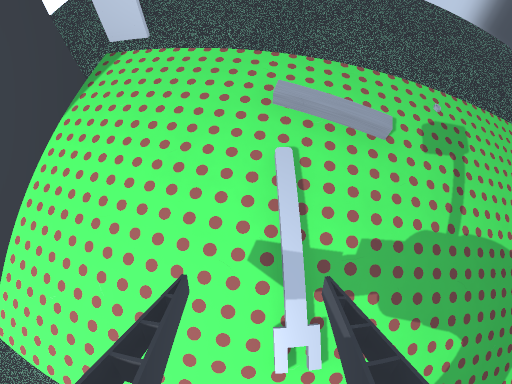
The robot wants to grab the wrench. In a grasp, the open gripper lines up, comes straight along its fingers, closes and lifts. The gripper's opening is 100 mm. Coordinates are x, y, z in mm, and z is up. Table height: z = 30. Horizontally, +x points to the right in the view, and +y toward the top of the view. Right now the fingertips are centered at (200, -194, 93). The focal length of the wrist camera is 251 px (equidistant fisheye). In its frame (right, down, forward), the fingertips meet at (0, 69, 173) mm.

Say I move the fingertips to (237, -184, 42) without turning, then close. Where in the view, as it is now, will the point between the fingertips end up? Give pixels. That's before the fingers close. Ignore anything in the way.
(294, 277)

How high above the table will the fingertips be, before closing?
12 mm

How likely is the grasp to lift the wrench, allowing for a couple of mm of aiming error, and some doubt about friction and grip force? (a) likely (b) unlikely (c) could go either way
a
